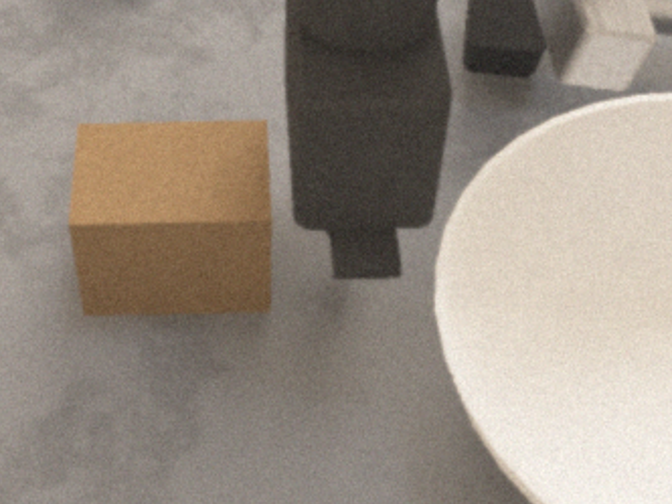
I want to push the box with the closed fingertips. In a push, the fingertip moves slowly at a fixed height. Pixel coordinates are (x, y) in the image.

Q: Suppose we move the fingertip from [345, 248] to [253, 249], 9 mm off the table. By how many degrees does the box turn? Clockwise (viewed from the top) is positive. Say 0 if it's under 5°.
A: 0
